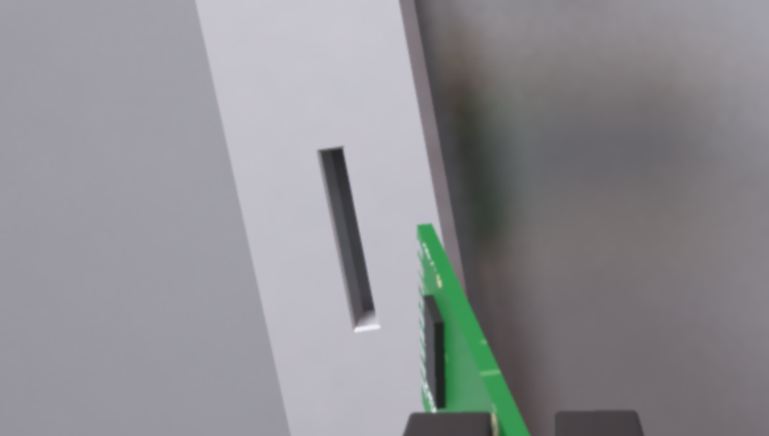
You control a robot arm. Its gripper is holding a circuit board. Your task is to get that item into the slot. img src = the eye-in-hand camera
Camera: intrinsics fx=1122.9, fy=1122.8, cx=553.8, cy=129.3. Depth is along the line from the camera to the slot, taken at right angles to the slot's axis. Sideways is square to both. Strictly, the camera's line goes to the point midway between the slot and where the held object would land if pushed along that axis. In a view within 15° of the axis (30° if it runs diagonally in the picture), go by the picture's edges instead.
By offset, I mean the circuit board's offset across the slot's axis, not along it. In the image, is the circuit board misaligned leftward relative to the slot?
No
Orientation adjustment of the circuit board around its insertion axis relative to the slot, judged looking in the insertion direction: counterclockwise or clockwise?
counterclockwise
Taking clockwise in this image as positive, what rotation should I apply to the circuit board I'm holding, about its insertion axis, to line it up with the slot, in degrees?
-9°
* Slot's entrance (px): (349, 240)
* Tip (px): (426, 313)
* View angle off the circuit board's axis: 28°
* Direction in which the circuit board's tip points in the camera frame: [-0.27, -0.29, 0.92]
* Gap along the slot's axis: 12.9 mm
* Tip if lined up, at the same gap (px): (328, 275)
